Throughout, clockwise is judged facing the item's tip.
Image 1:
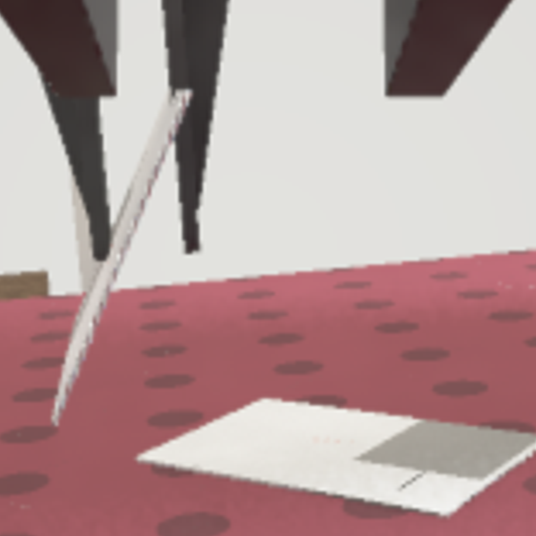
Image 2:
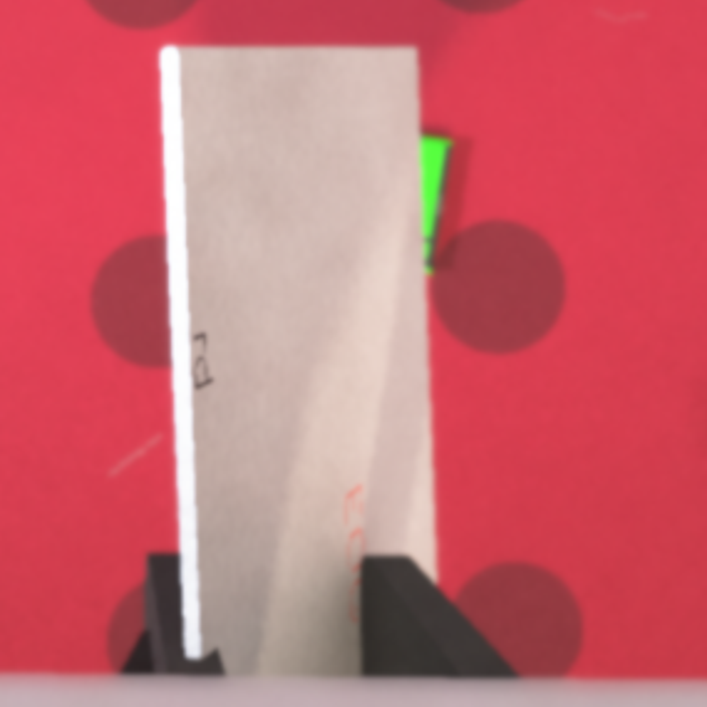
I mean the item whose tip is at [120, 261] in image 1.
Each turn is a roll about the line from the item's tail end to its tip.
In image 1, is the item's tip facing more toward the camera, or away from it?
Toward
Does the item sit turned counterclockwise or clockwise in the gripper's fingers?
Clockwise
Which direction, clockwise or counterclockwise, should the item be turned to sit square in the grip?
Counterclockwise
